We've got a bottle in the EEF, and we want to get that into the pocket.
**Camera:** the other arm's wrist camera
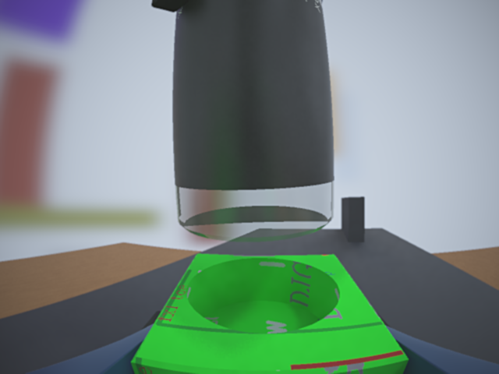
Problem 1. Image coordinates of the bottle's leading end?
(255, 219)
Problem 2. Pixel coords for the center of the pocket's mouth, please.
(263, 286)
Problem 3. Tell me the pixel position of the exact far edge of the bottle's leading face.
(256, 205)
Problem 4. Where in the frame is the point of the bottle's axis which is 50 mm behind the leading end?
(251, 86)
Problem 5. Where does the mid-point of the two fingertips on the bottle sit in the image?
(249, 28)
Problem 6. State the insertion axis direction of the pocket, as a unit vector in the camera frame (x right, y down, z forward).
[-0.01, 0.99, 0.11]
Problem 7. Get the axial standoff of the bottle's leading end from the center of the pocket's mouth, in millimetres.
27 mm
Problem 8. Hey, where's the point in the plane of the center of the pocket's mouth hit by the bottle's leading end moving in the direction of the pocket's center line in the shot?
(255, 281)
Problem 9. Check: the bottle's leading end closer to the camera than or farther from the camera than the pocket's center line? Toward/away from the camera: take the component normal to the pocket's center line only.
farther
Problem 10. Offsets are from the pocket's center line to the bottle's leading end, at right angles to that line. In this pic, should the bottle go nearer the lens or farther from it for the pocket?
Nearer
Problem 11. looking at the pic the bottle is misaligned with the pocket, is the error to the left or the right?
to the left
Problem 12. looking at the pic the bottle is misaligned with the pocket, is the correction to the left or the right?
to the right
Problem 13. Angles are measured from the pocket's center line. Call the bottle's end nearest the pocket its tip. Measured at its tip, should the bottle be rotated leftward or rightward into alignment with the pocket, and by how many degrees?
Leftward, 2°
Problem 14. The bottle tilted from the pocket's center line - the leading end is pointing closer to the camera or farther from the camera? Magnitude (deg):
0 degrees
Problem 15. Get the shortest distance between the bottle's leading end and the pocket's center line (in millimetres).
5 mm
